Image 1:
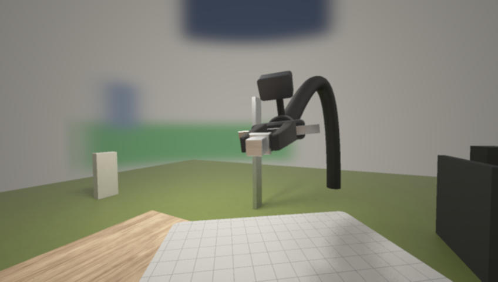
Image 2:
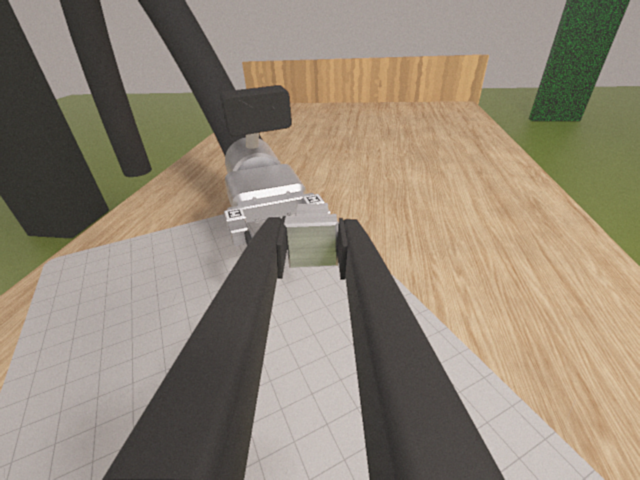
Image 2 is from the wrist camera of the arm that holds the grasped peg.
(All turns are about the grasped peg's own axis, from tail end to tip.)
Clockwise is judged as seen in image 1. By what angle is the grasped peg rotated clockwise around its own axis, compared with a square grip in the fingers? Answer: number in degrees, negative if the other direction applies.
4
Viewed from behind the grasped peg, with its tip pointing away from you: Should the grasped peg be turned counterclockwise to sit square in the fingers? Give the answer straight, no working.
no
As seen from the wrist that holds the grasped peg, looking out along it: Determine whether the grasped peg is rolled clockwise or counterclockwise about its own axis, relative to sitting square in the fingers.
counterclockwise
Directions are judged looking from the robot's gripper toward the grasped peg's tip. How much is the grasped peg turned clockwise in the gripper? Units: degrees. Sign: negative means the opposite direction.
-4
